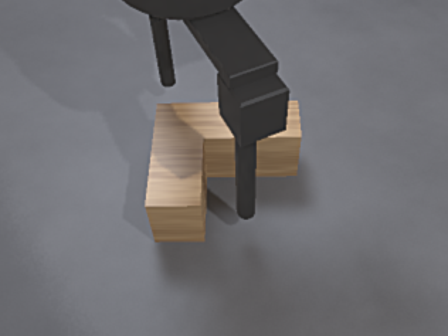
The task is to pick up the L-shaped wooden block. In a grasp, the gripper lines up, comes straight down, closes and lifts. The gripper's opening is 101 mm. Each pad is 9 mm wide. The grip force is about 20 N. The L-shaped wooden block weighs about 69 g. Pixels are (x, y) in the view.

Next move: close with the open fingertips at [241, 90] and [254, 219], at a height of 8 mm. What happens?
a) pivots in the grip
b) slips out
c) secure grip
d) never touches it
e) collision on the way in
c
